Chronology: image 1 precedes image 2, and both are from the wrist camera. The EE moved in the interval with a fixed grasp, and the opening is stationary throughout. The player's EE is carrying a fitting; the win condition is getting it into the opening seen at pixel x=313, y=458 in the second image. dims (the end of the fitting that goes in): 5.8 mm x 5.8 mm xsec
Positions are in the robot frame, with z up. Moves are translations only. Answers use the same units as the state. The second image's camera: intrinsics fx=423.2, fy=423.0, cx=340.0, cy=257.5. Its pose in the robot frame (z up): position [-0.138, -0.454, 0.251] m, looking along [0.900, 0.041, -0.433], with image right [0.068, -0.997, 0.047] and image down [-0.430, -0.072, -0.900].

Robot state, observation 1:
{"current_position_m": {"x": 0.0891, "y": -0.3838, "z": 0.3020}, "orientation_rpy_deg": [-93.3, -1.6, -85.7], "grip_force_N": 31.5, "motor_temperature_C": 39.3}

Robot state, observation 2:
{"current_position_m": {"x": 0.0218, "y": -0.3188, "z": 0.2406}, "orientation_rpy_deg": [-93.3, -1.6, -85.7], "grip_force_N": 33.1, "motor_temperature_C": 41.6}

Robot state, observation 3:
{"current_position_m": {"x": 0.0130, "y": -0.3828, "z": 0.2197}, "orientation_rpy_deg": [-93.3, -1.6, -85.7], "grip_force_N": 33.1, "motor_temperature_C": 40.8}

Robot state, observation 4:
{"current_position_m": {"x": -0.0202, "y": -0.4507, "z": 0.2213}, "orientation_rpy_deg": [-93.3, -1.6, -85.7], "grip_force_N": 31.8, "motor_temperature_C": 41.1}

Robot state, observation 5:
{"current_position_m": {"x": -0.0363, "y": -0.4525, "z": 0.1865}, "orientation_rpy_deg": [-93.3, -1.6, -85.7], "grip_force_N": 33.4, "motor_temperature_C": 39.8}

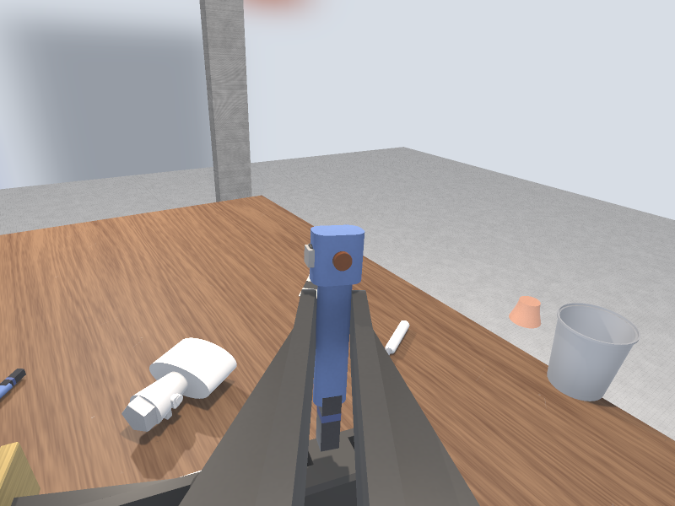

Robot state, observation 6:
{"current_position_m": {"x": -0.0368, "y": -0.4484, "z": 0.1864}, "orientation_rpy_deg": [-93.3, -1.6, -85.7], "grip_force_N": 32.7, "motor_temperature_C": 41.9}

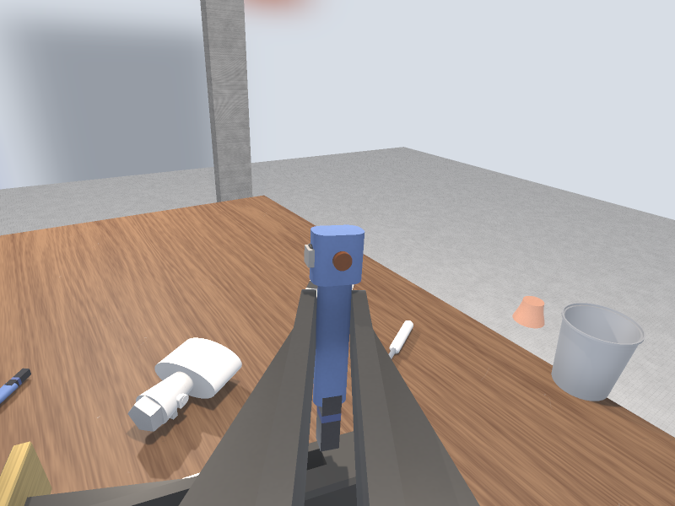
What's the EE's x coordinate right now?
-0.0368

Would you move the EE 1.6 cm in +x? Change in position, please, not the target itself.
{"x": 0.0160, "y": 0.0000, "z": 0.0000}

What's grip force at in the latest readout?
32.7 N

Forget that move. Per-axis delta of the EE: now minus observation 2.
{"x": -0.0586, "y": -0.1296, "z": -0.0542}

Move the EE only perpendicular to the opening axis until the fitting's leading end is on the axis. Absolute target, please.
{"x": -0.0361, "y": -0.4441, "z": 0.1862}
